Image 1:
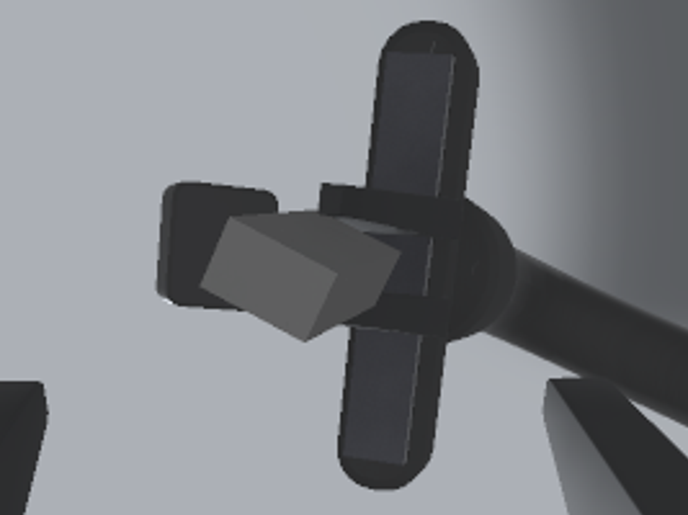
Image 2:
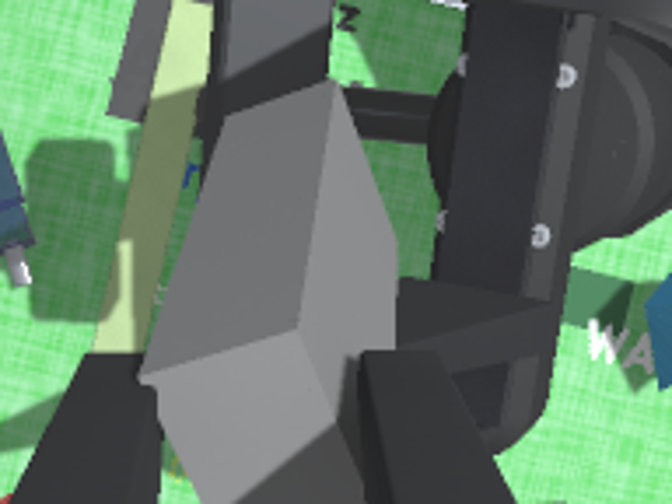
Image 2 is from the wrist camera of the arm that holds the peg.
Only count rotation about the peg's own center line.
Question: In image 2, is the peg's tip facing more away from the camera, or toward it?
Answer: away
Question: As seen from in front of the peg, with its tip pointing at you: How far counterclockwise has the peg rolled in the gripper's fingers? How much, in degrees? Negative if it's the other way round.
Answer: -21.3
